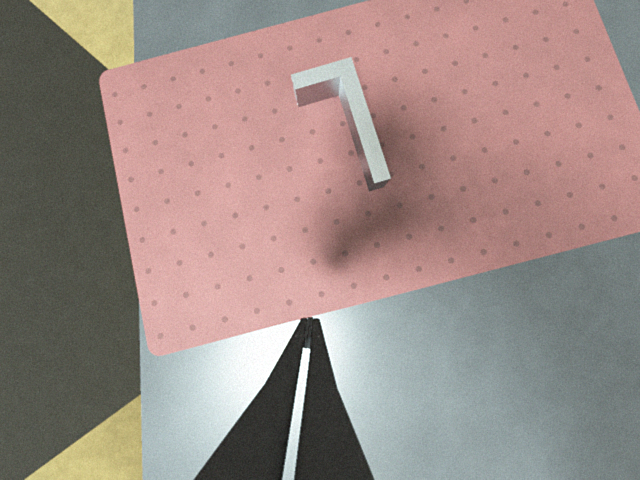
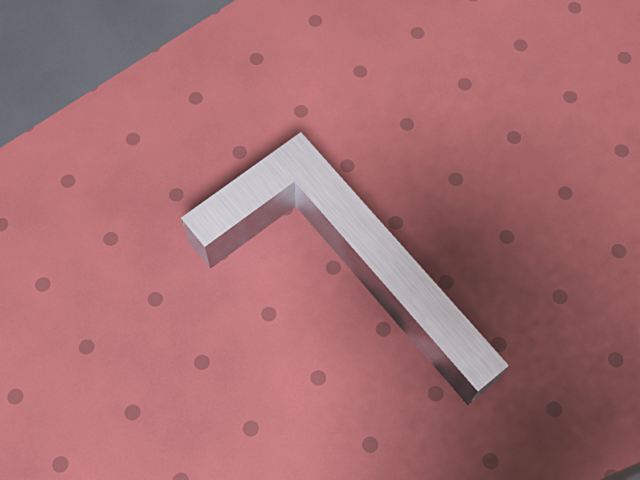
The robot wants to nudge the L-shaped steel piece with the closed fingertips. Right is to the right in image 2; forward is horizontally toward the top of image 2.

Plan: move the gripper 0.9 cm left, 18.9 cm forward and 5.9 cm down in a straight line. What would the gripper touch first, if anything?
The L-shaped steel piece
